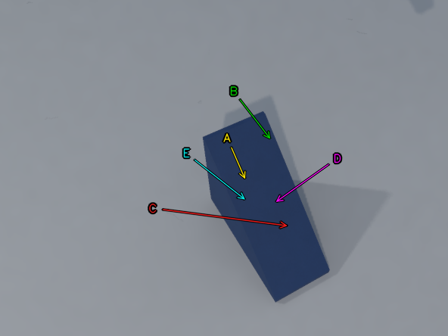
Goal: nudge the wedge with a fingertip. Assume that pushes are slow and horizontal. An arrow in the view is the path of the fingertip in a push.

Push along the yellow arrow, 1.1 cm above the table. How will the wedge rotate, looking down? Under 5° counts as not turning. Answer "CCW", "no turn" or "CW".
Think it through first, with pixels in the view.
The push goes from (231, 147) to (244, 177).
In the view, it goes mostly down.
The center of mass is at (258, 201). Projected to the push's height, it's at (257, 207).
The push's line passes through the center of mass.
Pushing down, through the center of mass, slides it with almost no turn.
Answer: no turn
